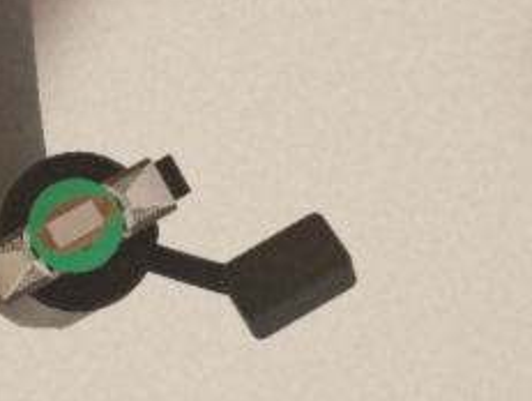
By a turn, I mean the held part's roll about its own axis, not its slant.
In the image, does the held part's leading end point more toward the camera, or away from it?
Toward
